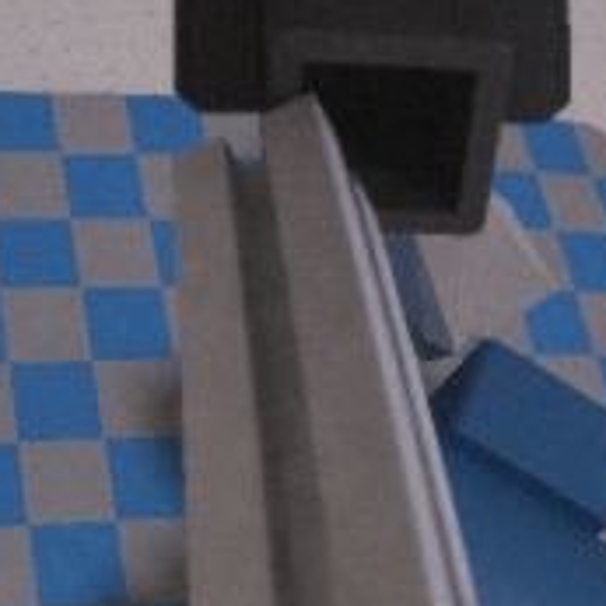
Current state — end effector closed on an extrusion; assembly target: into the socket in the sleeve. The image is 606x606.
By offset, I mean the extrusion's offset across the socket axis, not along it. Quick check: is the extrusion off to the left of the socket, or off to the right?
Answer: It's off to the left.
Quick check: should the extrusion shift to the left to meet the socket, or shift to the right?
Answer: It should shift to the right.
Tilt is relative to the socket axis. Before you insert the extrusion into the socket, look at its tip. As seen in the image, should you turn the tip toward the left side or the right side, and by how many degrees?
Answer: The right side, 4 degrees
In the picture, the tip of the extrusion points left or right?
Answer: left
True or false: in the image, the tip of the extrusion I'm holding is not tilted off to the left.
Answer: False
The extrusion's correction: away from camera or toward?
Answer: Toward the camera.
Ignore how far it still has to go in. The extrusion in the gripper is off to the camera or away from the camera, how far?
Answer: Away from the camera, 2.4 mm.
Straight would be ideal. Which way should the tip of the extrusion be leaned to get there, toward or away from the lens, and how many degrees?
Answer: Toward the lens, 6°
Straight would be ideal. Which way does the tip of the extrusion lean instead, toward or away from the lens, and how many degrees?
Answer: Away from the lens, 6°
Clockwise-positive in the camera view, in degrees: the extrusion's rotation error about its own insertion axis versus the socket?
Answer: -28°
